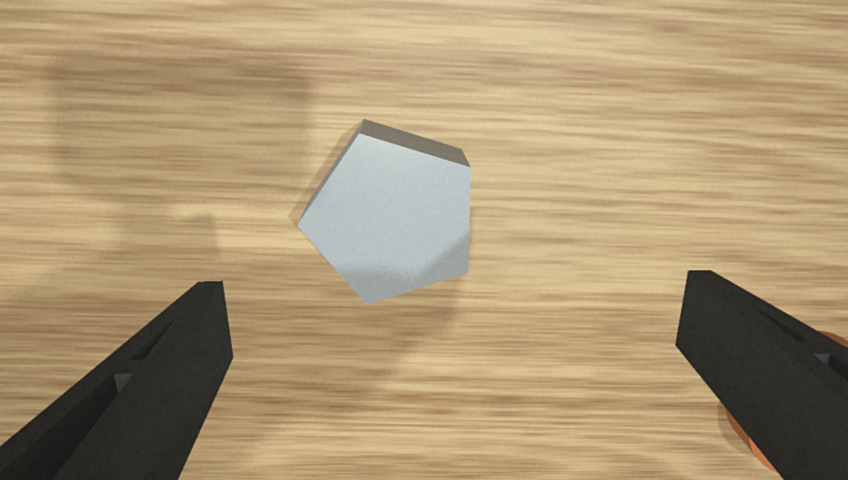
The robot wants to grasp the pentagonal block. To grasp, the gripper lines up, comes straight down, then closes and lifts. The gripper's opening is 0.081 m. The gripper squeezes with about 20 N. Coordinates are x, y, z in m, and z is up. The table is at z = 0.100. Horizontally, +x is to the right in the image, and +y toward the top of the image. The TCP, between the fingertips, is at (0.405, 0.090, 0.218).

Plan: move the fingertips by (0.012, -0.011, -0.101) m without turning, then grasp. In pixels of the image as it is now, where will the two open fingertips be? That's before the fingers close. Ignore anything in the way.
(345, 204) and (578, 200)

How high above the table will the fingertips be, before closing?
0.017 m

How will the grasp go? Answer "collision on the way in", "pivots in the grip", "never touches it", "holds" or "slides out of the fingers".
collision on the way in

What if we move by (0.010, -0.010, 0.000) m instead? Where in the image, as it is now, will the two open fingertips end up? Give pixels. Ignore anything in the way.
(290, 366) and (725, 353)

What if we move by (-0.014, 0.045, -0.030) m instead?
(167, 40) and (579, 37)
